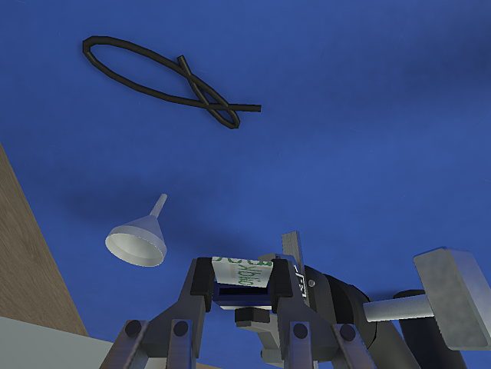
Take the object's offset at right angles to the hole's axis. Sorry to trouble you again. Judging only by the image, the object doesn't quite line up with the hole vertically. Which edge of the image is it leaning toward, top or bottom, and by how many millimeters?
Top, 1.9 mm
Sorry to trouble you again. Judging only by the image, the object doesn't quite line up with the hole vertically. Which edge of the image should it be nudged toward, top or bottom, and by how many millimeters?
Bottom, 1.9 mm
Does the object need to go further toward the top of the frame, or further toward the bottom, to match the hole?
Further toward the bottom
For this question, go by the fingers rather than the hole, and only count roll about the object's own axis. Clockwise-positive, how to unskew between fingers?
-4°
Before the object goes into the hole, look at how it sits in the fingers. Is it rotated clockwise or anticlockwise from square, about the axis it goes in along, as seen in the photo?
It's rotated clockwise from square.
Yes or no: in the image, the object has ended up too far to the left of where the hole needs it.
No
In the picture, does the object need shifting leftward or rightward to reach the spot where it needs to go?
It needs shifting leftward.
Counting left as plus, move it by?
0.8 mm
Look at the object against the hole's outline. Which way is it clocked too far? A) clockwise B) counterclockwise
A
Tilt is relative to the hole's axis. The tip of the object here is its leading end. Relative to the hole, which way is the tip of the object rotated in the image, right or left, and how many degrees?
Left, 11 degrees
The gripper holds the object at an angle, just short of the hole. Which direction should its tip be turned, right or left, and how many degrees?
Right, 11 degrees
